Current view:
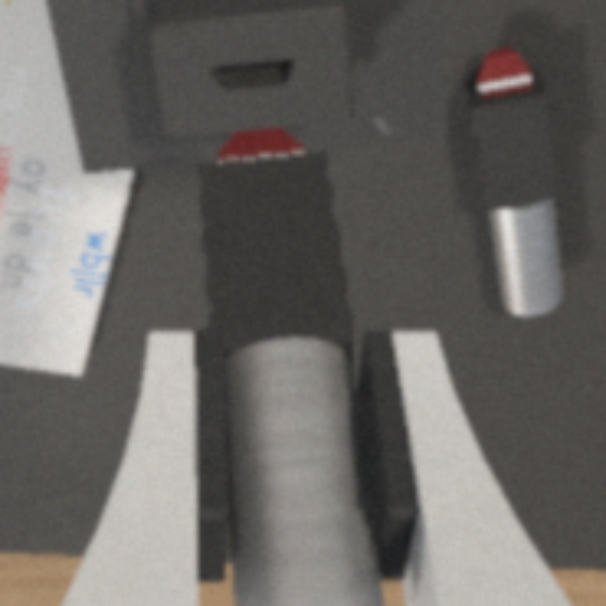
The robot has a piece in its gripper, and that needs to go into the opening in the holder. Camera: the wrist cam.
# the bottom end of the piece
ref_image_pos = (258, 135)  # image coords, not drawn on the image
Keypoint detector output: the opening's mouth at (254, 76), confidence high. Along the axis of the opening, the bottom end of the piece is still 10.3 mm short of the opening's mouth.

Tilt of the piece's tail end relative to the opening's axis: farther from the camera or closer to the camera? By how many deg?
Farther, 4 degrees
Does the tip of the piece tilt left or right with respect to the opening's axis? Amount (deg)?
Left, 1 degree
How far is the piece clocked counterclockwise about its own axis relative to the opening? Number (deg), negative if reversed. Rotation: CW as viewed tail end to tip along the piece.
-1
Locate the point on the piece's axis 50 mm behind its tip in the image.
(304, 562)
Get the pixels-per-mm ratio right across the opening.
9.4
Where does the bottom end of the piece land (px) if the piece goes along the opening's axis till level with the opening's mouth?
(253, 76)
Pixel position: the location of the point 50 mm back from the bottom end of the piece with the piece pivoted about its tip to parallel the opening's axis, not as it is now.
(287, 538)
